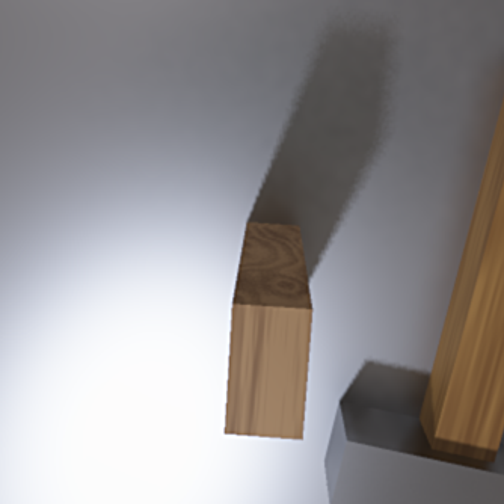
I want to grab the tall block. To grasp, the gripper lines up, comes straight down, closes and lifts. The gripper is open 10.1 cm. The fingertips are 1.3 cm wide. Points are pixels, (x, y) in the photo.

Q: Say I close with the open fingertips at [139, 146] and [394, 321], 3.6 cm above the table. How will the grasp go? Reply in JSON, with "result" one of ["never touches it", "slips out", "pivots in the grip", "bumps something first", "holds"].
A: {"result": "slips out"}
